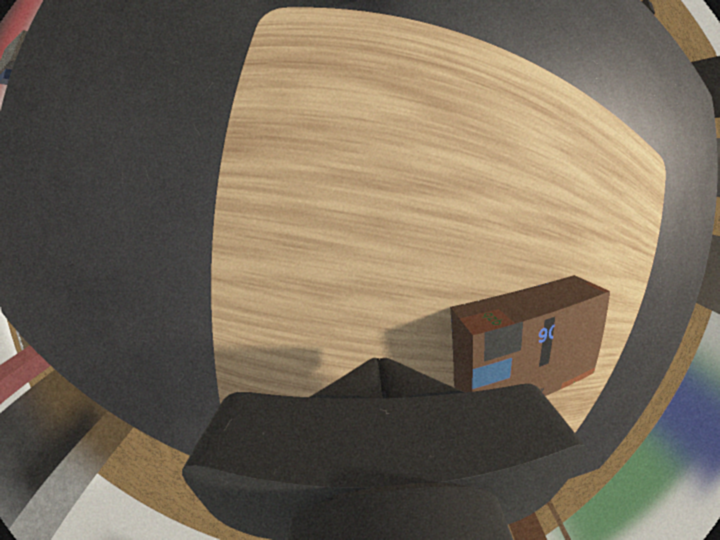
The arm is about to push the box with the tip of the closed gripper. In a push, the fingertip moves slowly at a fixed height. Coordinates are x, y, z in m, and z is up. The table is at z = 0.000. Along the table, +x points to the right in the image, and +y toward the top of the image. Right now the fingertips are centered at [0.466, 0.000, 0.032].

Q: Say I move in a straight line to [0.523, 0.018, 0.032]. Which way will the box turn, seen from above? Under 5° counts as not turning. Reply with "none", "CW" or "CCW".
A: CW
